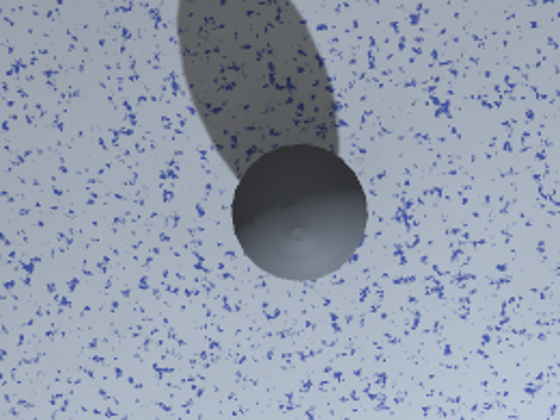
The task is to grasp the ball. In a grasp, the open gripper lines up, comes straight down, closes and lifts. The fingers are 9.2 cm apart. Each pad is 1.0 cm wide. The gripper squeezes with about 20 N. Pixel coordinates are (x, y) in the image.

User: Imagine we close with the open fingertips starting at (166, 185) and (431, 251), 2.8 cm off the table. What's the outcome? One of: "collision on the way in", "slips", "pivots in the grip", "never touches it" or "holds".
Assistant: holds
